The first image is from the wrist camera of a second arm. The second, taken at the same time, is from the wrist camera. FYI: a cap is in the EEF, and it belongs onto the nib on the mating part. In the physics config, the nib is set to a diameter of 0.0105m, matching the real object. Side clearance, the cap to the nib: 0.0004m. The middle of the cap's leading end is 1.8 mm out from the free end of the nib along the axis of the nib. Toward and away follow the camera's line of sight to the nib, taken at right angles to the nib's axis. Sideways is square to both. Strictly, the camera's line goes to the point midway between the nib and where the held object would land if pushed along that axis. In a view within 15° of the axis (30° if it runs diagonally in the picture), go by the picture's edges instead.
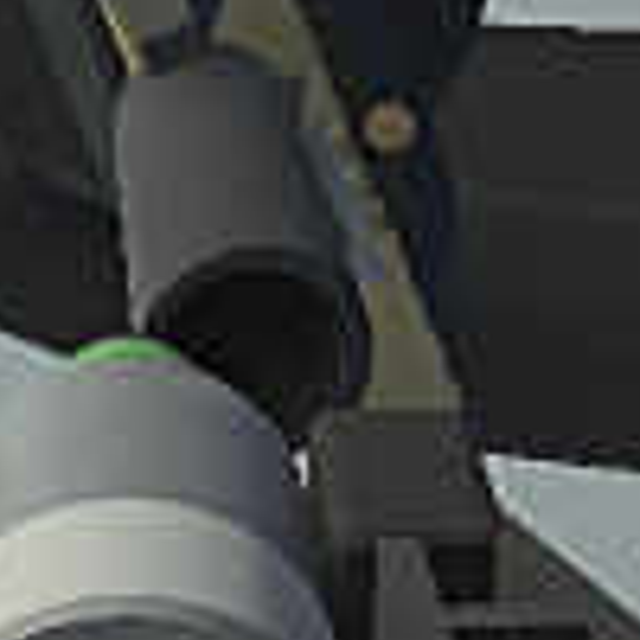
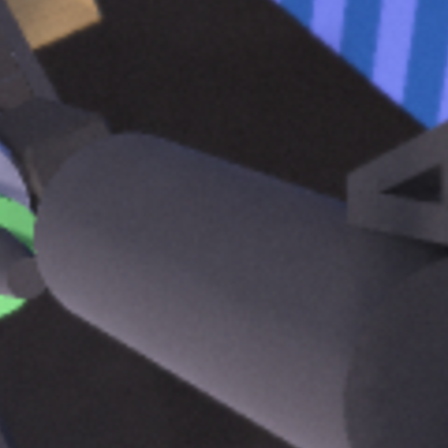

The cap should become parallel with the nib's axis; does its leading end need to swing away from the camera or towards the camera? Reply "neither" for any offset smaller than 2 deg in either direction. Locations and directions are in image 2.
neither
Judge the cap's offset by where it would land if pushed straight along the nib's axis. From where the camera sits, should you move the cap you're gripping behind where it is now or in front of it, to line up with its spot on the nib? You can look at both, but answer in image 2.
In front
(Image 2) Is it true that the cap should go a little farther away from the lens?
No
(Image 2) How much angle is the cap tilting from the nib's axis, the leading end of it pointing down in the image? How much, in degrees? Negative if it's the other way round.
-1
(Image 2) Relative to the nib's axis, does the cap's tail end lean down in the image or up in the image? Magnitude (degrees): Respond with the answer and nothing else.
down, 1 deg
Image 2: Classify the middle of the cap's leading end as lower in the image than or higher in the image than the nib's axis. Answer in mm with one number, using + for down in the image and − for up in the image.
-6.2
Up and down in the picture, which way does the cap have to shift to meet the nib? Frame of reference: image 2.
Down
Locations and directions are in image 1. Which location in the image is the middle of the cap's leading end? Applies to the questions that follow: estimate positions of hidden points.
(256, 357)
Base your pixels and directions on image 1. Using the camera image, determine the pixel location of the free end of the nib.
(127, 358)
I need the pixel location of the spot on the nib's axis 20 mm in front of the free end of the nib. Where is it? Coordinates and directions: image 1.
(127, 244)
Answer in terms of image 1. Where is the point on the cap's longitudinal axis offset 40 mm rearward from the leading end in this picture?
(211, 156)
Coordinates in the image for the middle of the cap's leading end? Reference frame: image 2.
(125, 228)
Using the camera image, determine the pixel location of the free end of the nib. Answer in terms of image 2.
(28, 278)
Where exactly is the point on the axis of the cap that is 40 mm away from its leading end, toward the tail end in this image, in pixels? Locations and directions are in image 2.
(388, 352)
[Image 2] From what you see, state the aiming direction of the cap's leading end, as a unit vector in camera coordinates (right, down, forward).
[-0.49, -0.09, 0.87]
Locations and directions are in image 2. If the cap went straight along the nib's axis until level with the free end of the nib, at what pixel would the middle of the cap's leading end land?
(115, 224)
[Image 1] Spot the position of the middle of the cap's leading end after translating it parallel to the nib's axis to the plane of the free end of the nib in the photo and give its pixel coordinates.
(257, 368)
